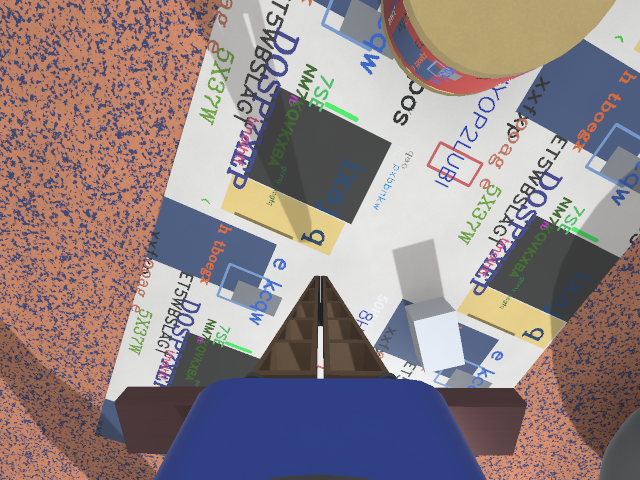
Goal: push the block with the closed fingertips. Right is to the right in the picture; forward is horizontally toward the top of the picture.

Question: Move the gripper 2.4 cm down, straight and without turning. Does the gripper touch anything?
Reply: Yes.

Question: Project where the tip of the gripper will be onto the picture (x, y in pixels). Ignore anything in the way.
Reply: (320, 269)

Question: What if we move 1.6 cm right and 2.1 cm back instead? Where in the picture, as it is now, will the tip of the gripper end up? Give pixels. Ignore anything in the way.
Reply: (346, 317)
